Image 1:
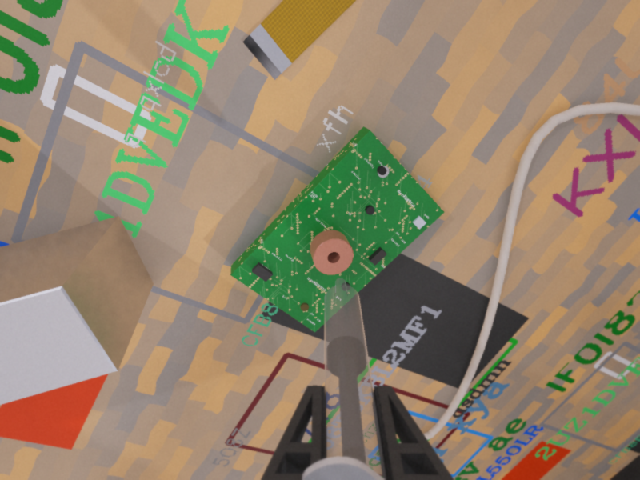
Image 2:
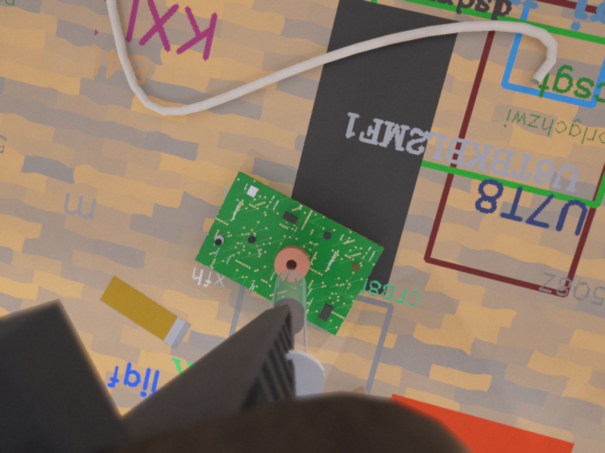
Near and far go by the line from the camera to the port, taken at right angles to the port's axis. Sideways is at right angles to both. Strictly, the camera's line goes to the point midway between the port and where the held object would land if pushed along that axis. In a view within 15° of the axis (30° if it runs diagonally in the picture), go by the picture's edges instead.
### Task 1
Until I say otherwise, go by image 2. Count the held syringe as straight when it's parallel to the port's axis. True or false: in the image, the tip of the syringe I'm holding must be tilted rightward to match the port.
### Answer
True
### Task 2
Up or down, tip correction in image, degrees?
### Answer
Down 10°
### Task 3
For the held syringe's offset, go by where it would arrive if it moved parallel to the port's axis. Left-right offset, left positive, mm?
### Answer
-2.0 mm
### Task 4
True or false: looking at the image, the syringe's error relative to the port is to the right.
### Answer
True
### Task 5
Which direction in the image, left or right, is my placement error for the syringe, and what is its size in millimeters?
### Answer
Right, 2.0 mm
